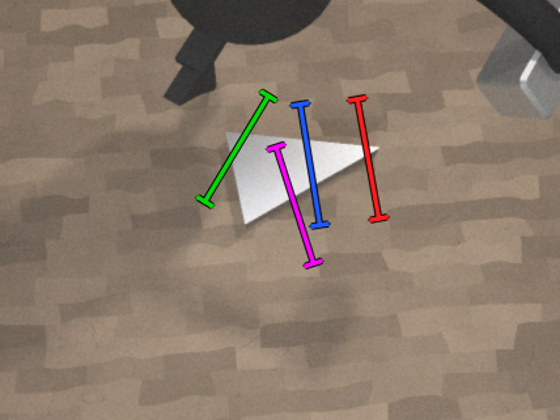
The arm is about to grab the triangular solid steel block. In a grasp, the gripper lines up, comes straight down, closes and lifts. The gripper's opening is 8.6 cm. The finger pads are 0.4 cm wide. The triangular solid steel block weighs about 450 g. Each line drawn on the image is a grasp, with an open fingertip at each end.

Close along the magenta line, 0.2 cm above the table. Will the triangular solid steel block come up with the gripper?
No.
